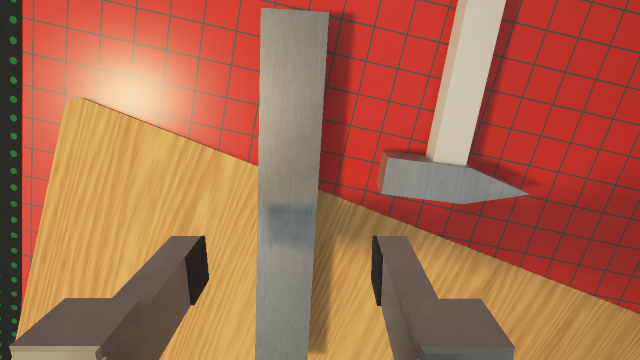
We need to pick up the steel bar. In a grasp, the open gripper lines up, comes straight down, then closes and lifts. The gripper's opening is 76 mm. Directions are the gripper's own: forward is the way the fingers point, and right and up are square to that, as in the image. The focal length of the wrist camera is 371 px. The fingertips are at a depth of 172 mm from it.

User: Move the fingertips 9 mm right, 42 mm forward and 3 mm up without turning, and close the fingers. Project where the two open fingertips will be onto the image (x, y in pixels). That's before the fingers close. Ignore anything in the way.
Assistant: (245, 218) and (379, 217)

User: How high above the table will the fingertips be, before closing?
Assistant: 27 mm

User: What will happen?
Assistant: The fingers miss it, and close on air.
